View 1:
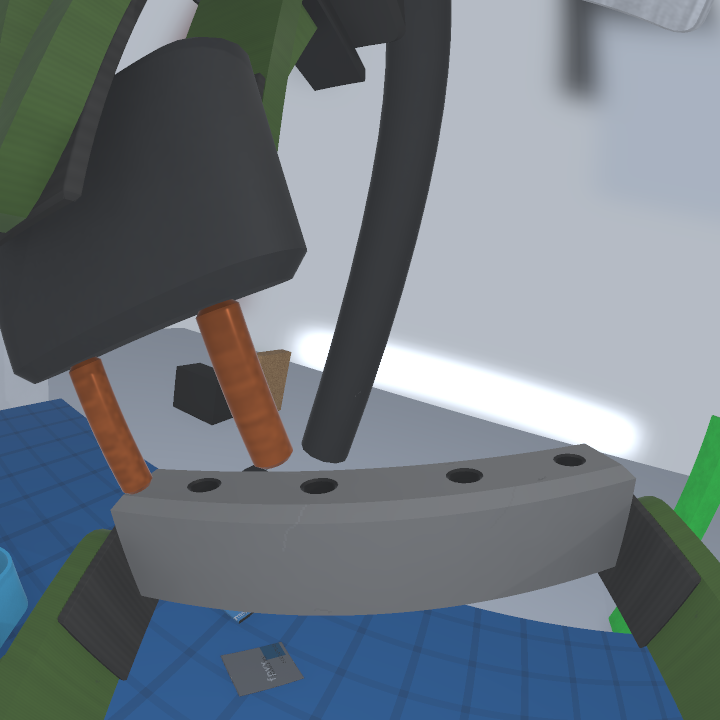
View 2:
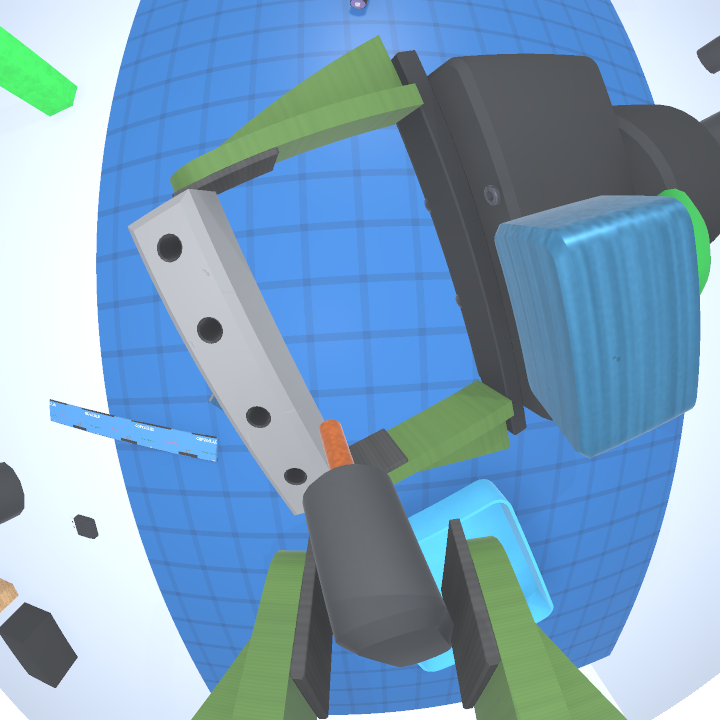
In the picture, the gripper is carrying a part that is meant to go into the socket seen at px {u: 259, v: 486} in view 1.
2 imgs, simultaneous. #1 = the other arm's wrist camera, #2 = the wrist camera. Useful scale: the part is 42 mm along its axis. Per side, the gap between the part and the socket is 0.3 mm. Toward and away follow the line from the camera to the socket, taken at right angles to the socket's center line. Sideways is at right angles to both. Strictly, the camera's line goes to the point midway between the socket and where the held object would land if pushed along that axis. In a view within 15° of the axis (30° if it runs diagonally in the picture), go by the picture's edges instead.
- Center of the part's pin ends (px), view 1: (199, 476)
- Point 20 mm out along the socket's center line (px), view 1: (243, 358)
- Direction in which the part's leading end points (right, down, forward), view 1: [0.29, 0.93, 0.22]
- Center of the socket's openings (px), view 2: (277, 448)
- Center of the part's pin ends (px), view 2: (344, 455)
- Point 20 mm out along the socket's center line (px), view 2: (266, 509)
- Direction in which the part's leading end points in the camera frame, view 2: [-0.26, -0.54, 0.80]
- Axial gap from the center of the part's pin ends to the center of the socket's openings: 8.6 mm
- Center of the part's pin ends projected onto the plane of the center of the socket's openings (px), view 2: (343, 432)
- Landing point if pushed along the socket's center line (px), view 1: (213, 541)
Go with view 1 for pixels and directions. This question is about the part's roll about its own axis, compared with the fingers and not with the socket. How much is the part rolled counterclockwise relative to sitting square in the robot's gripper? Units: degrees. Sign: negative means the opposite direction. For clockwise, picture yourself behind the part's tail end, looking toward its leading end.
13
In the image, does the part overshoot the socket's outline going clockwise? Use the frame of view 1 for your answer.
Yes.
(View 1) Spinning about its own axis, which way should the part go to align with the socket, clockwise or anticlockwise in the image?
It should go anticlockwise.
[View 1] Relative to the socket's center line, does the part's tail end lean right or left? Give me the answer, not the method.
Left
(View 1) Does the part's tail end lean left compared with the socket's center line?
Yes
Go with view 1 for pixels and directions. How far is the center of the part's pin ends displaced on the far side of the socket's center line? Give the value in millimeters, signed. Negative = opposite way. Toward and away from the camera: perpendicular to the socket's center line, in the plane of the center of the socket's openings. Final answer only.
-14.4
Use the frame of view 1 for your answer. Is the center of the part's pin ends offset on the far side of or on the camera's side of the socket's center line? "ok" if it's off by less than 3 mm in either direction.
Camera's side
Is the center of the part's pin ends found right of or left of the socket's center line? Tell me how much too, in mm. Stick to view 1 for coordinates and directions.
7.6 mm left
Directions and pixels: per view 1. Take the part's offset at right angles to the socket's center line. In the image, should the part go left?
No
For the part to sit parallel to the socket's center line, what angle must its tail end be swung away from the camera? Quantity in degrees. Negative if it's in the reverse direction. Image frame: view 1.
1
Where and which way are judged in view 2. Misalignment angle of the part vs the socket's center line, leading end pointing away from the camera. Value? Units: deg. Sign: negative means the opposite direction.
-9
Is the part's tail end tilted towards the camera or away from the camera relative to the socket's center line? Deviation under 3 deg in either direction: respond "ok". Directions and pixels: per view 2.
Away
